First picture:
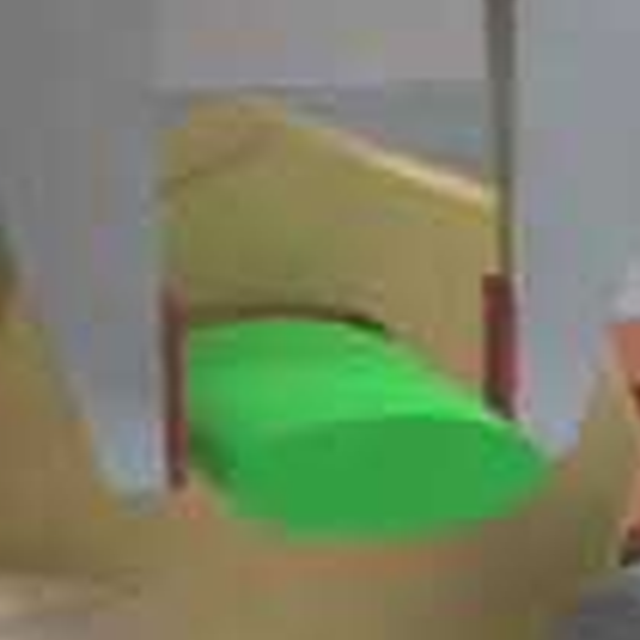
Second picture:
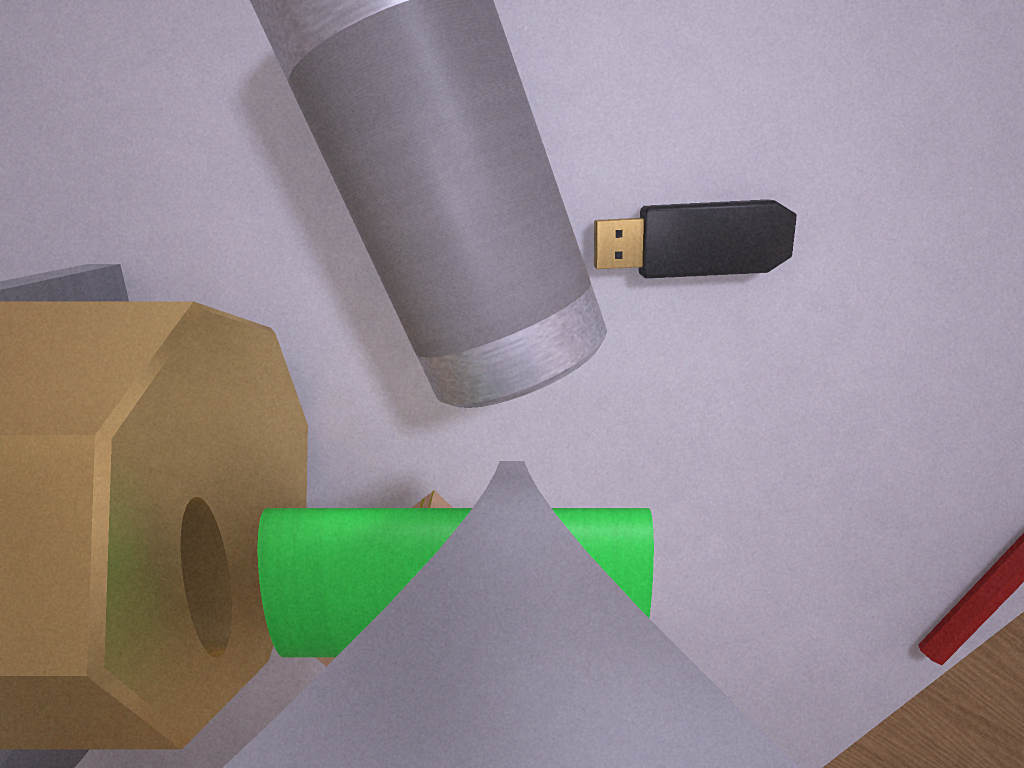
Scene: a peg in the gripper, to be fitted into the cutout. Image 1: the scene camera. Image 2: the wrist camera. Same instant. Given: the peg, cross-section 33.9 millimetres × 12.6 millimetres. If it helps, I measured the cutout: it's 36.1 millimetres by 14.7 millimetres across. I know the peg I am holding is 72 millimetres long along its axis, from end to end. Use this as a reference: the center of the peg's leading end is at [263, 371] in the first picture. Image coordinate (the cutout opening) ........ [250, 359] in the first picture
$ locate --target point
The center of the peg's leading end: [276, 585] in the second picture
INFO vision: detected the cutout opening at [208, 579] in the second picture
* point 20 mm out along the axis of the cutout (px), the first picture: [281, 383]
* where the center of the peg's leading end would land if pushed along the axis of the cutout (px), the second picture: [207, 585]
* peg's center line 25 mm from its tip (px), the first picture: [303, 404]
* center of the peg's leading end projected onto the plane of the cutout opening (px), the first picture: [243, 355]
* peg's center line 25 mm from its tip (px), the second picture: [404, 585]

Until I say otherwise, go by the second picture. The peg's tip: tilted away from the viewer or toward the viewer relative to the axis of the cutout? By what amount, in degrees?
0 deg
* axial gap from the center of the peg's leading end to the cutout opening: 0.0134 m
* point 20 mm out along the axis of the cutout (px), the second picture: [310, 579]

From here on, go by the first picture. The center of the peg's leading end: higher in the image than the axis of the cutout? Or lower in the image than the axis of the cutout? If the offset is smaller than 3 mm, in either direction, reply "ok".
ok
